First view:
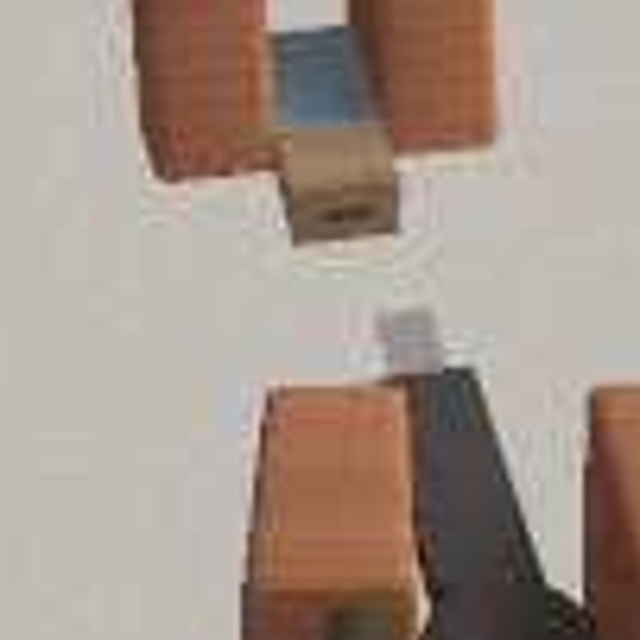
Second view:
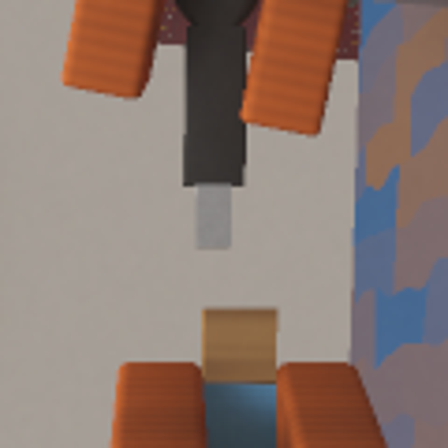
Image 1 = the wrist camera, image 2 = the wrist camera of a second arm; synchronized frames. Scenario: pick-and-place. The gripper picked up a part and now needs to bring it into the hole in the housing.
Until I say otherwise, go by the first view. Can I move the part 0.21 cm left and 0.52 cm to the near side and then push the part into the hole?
Yes. It's already straight, so go ahead.
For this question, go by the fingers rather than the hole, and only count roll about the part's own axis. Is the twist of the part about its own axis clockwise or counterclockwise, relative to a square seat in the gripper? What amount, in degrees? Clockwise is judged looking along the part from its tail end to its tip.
Hard to tell from this view: somewhere between 10° clockwise and 25° counterclockwise. I'd look again from closer, or from another side.
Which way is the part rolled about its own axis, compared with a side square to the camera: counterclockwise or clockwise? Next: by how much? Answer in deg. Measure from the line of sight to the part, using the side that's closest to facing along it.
Hard to tell from this view: somewhere between 36° clockwise and 0°. A closer look or another angle would help.
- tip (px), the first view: (403, 315)
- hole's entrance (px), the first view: (346, 214)
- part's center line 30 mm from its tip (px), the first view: (487, 594)
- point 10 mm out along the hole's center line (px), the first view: (369, 291)
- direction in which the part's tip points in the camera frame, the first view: [-0.23, -0.51, 0.83]
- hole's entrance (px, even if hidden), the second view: (239, 308)
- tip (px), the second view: (213, 247)
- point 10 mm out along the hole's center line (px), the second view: (239, 229)
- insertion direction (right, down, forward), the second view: [0.00, 0.97, -0.23]
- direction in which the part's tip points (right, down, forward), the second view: [0.00, 0.97, -0.23]
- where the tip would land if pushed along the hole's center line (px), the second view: (212, 310)
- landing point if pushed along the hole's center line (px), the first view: (384, 252)
